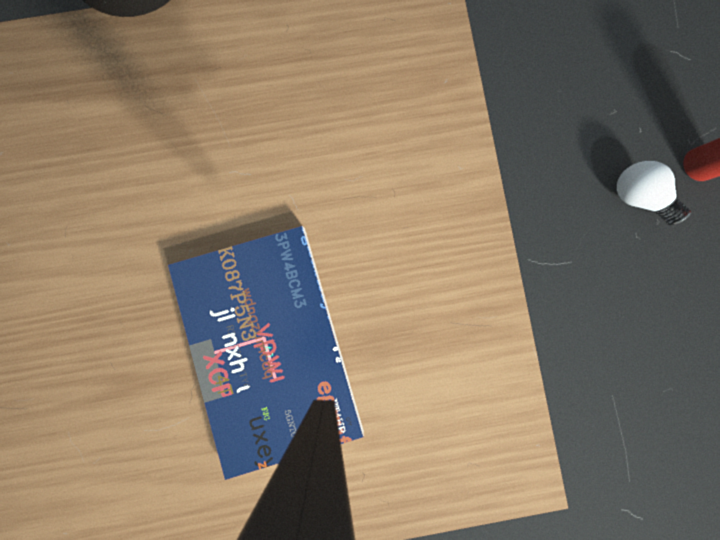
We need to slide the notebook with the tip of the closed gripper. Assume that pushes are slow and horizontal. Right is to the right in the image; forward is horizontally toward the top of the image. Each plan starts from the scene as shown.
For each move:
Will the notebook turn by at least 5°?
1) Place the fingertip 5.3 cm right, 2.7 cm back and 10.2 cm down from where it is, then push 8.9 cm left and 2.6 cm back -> Yes.
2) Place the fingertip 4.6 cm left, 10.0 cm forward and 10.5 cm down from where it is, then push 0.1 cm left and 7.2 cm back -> No.
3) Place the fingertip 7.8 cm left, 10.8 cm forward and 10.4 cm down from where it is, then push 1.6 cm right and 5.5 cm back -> No.
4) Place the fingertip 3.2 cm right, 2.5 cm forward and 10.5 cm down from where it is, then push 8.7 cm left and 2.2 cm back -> No.
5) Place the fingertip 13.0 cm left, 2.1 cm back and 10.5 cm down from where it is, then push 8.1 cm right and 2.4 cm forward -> No.
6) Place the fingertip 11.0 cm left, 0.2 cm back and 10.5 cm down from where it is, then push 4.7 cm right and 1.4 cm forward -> Yes.
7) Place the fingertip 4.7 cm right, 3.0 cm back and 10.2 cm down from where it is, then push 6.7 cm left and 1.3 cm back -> Yes.
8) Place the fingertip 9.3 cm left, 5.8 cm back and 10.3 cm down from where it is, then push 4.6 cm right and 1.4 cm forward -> Yes.
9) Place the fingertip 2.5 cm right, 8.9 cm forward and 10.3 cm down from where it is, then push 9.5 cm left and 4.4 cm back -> Yes.
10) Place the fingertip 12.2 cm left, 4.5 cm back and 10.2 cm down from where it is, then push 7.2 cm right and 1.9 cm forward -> Yes.
